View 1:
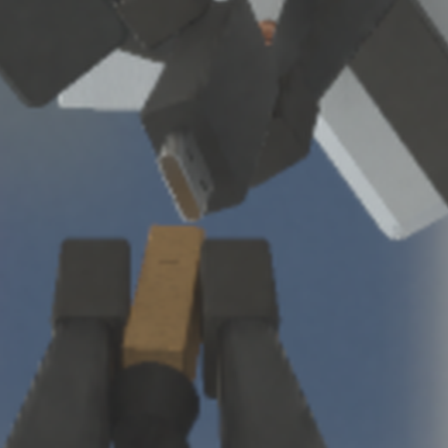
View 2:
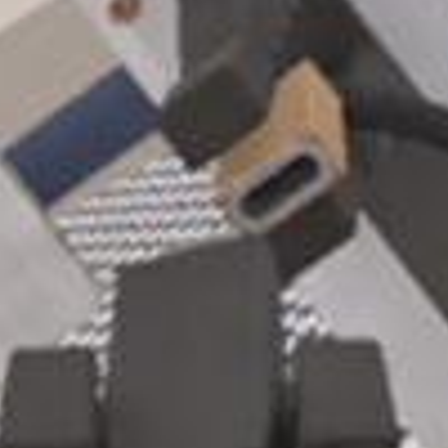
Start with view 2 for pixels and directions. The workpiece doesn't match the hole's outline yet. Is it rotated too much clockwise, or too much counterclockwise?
It's rotated too much clockwise.

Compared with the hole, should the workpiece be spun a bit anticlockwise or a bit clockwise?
anticlockwise

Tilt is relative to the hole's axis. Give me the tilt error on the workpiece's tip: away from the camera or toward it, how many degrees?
Toward the camera, 5°

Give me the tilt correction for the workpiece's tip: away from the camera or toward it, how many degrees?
Away from the camera, 5°

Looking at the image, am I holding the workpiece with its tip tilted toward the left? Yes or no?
Yes

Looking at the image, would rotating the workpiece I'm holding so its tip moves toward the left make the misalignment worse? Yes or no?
Yes

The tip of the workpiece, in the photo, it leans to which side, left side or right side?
left

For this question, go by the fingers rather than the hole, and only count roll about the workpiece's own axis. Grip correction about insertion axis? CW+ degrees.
+13°

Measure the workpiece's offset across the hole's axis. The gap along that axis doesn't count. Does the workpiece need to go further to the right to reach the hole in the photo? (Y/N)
Y

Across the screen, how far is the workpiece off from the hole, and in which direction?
7 mm to the left

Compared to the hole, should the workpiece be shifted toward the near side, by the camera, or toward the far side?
Toward the near side, 6 mm.
